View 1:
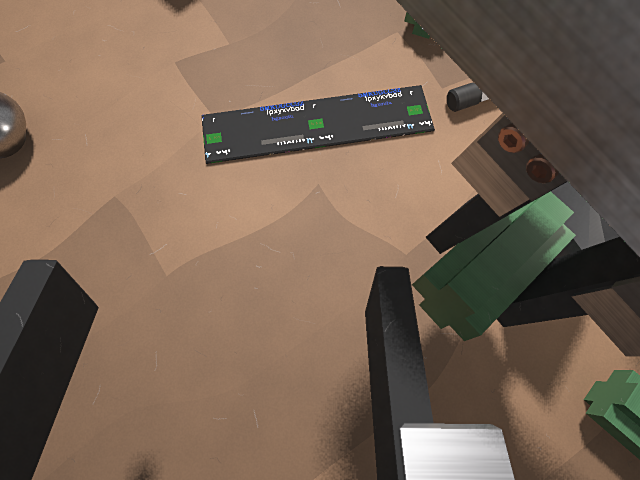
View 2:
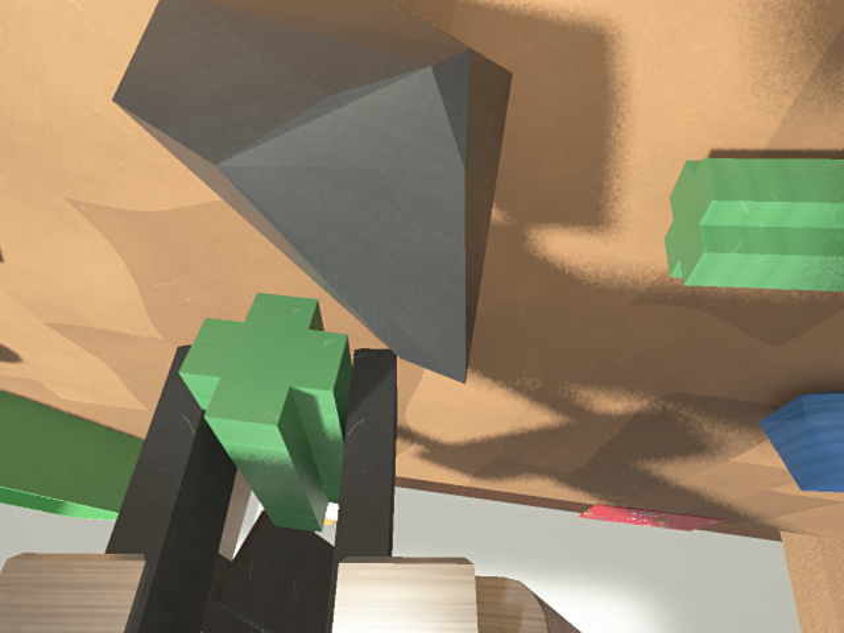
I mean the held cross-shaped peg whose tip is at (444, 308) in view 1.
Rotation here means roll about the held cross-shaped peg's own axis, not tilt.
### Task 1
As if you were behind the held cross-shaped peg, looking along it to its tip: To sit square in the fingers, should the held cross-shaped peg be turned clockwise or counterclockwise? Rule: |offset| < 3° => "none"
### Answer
counterclockwise

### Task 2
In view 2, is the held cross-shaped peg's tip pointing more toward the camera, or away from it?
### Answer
away

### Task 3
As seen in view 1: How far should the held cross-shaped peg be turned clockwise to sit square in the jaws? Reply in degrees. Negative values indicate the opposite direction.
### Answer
6.7

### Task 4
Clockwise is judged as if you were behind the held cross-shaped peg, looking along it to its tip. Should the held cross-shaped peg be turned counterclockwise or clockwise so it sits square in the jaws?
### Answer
counterclockwise
